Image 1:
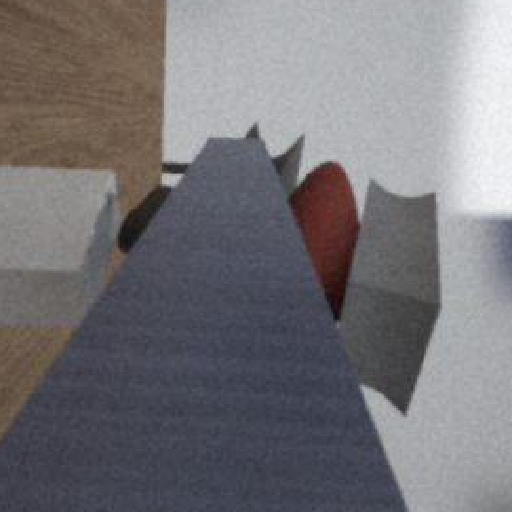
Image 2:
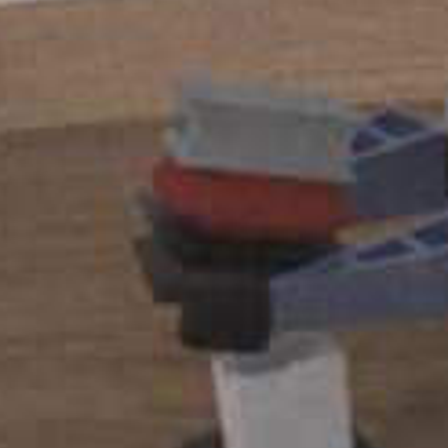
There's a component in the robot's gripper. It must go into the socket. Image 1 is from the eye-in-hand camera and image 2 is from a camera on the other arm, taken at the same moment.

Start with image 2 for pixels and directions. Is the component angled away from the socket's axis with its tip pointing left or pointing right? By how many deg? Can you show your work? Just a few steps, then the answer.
Tip at (222,344)
50 mm back along its center line: (250,190)
If it were straight, that would be at (201,196)
The difference has a component of 49.2 px right
At about 3.47 px/mm, that's 49.2 / 3.47 = 14.2 mm
Its back end leans asin(14.2 / 50) = 16° that way, so its tip points left
So: Left, 16°
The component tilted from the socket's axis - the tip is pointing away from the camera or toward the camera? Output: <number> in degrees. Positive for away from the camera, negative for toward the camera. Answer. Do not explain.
-7
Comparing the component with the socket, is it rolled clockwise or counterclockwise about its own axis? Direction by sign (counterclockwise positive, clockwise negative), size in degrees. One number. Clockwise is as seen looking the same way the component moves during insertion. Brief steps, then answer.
Across its tip, its midline runs from (179,342) to (265,345)
Matched to the socket, that would run from (181,345) to (262,342)
So it's rolled about 10° clockwise
So: -10
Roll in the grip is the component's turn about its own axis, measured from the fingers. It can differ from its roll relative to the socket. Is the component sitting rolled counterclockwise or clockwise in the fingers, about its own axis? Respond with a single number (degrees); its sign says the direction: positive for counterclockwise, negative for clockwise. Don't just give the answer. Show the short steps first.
Across its tip, its midline runs from (179,342) to (265,345)
Square in the fingers, that would run from (181,345) to (262,342)
So it's rolled about 10° clockwise
So: -10
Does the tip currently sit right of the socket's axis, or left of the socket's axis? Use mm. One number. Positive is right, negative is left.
-16.5
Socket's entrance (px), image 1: (103,243)
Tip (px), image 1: (141,216)
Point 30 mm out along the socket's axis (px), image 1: (219,247)
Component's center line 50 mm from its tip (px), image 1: (312,262)
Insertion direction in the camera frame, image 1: [-1.00, -0.04, 0.01]
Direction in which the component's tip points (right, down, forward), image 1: [-0.94, -0.21, 0.26]
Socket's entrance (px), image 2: (277,353)
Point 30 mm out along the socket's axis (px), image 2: (267,270)
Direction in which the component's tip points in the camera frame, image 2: [-0.20, 0.94, 0.28]
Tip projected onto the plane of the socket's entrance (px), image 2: (225,362)
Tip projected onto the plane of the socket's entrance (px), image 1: (117,215)
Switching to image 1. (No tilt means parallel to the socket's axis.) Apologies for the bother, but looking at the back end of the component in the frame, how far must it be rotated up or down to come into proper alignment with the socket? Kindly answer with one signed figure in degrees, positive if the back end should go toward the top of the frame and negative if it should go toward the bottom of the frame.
+12°
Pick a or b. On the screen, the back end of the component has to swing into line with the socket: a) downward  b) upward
b
